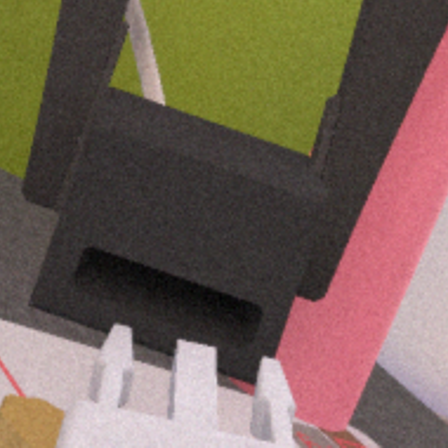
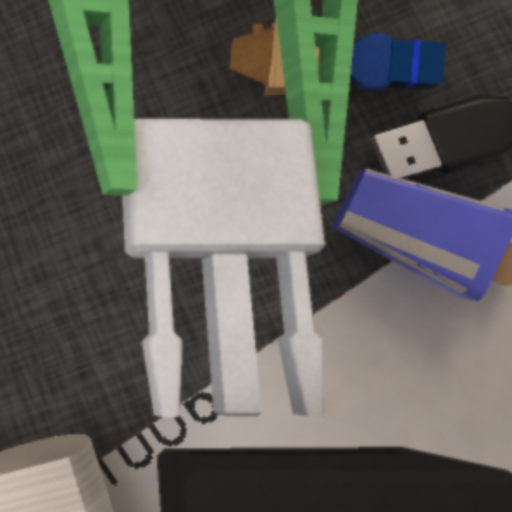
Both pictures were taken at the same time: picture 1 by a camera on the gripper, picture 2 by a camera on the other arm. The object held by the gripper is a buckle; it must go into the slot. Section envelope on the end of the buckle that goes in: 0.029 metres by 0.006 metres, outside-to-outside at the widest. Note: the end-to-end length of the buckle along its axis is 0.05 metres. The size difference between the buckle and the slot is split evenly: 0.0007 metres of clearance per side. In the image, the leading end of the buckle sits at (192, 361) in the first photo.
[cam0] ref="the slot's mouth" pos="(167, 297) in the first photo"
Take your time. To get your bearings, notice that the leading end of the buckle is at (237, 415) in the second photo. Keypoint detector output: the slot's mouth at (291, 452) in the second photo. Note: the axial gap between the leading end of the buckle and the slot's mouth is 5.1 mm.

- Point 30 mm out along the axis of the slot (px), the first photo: (162, 390)
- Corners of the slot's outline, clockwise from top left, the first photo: (85, 243), (265, 307), (250, 352), (69, 288)
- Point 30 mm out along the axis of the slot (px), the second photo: (268, 256)
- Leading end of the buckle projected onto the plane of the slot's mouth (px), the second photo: (240, 448)
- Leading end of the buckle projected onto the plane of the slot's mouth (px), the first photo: (192, 347)

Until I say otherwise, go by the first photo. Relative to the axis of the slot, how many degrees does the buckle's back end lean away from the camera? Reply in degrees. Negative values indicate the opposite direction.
0

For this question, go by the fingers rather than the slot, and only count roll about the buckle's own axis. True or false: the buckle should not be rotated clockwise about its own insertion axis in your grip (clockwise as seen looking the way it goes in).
True

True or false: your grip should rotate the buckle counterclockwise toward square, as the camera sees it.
True

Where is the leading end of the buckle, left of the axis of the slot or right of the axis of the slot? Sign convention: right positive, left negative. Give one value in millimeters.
4.1

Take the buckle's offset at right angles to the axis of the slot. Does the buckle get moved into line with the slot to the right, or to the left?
left

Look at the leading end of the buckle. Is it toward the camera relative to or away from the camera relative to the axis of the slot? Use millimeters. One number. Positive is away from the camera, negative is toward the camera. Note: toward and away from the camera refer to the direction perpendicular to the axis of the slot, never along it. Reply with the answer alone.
7.6

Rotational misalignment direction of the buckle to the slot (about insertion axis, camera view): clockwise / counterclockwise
counterclockwise

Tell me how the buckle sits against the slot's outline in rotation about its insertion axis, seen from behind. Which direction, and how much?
Counterclockwise, 7 degrees

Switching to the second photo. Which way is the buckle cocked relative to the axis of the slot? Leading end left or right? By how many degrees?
Left, 1°

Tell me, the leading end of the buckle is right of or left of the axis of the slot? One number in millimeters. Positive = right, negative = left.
-7.4

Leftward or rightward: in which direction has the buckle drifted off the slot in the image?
Leftward
